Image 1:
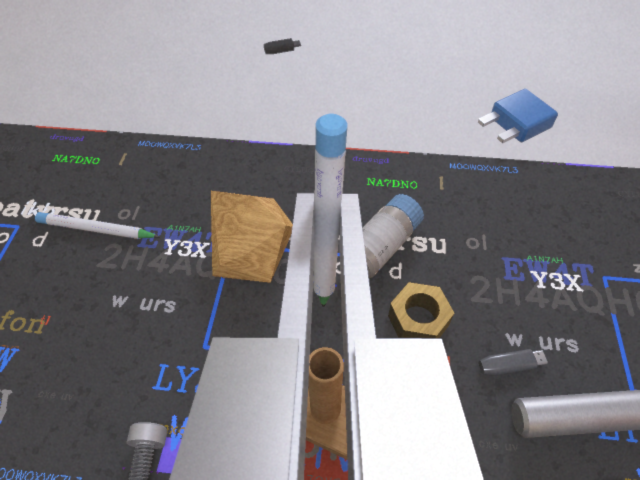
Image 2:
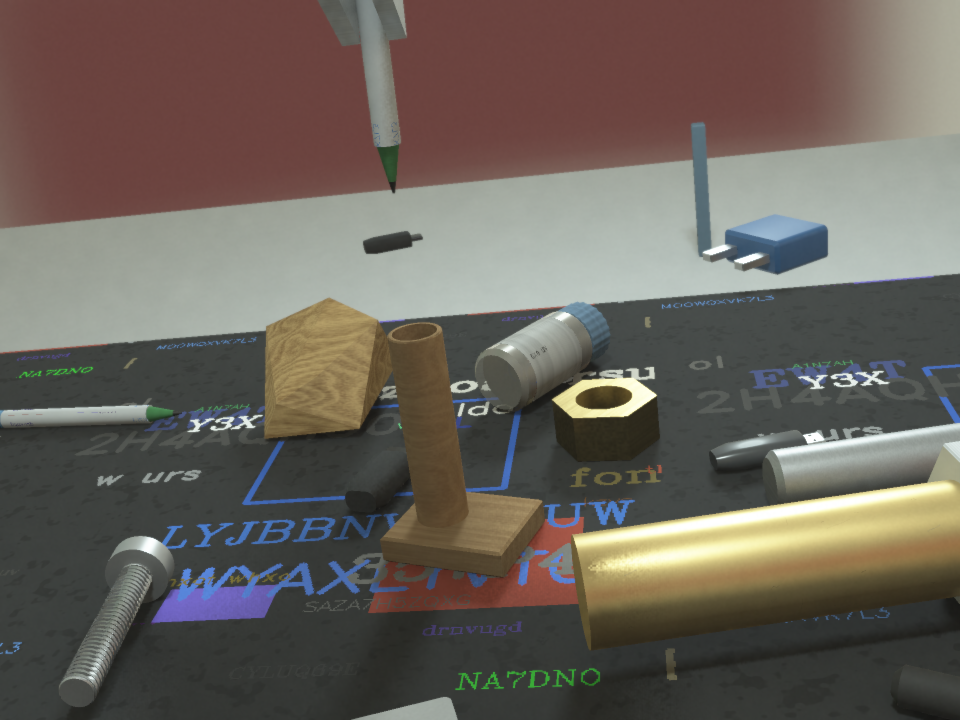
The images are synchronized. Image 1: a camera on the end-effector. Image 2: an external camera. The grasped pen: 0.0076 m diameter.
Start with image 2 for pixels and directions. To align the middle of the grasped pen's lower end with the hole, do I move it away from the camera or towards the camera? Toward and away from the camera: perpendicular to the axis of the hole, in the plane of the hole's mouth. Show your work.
Image 2: leading end at (393, 193), hole at (414, 331)
Image 1: leading end at (323, 306), hole at (324, 364)
Let g be the gap along the axis, d the offset away from image 2's camera, and s the offset to the right in image 2
s ≈ 0.4 mm
In image 2 it looks 40.1 mm out along the axis: 0.94 g + 0.34 d = 40.1
In image 1 it looks 21.6 mm out along the axis: 0.37 g + 0.92 d + 0.08 s = 21.6
Solving: g = 40.0 mm, d = 7.4 mm
Final answer: Towards
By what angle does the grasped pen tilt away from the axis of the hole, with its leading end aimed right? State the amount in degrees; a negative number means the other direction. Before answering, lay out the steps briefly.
Leading end at (393, 193)
30 mm back along its center line: (380, 87)
If it were straight, that would be at (377, 87)
The difference has a component of 3.2 px right
At about 3.62 px/mm, that's 3.2 / 3.62 = 0.9 mm
Its upper end leans asin(0.9 / 30) = 2° that way, so its leading end points left
Final answer: -2
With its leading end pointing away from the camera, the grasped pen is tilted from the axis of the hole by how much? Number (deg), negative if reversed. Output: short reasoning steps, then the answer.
Leading end at (393, 193)
30 mm back along its center line: (380, 87)
If it were straight, that would be at (377, 87)
The difference has a component of 0.1 px towards the camera
At about 0.53 px/mm, that's 0.1 / 0.53 = 0.2 mm
Its upper end leans asin(0.2 / 30) = 0° that way
Final answer: 0
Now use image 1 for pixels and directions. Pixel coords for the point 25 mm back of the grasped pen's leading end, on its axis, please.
(324, 271)
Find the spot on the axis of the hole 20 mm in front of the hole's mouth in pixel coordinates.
(324, 345)
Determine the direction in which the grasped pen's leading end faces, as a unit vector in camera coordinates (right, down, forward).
[-0.02, 0.58, 0.81]
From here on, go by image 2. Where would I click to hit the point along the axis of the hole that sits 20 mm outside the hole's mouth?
(404, 267)
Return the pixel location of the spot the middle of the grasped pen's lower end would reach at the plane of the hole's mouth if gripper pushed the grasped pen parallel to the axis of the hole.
(414, 323)
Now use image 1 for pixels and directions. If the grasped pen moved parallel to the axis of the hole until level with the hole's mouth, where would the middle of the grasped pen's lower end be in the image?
(324, 349)
